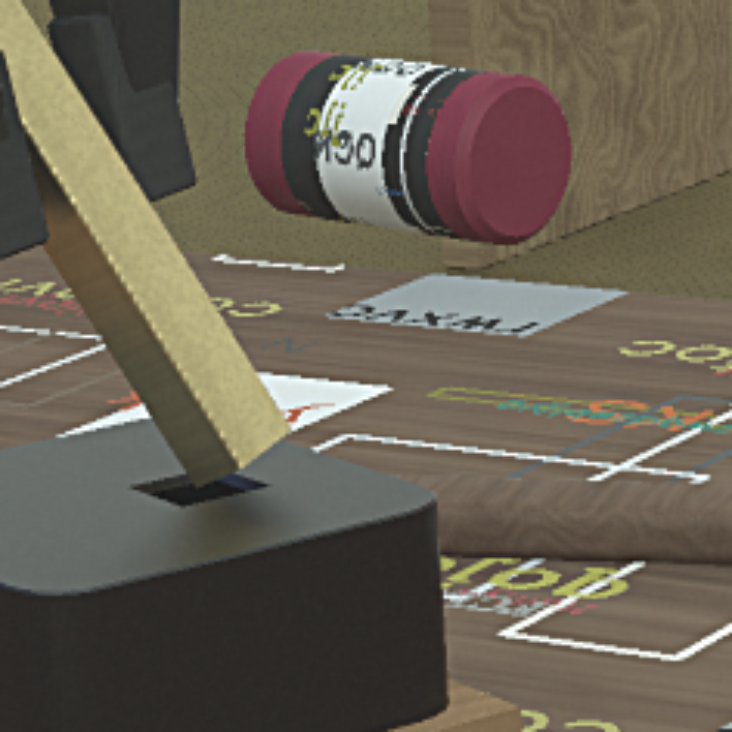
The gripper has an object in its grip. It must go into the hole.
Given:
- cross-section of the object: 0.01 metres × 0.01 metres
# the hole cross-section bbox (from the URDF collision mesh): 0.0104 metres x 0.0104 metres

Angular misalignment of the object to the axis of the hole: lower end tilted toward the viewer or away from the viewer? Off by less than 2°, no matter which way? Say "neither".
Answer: Toward
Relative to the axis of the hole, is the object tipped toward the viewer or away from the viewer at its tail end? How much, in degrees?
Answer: Away, 7.0°
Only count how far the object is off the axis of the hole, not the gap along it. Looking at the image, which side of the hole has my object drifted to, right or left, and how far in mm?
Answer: Right, 6 mm
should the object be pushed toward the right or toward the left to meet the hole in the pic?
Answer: toward the left
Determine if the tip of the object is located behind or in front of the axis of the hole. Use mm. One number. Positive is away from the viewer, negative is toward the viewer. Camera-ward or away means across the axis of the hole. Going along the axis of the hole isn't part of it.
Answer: -1
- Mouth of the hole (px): (199, 486)
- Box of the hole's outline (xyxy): [139, 470, 259, 503]
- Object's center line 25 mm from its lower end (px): (131, 281)
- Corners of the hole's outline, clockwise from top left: (139, 486), (213, 470), (259, 486), (184, 503)
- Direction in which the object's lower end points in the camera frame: [0.52, 0.84, 0.14]
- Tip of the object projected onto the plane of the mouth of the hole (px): (245, 485)
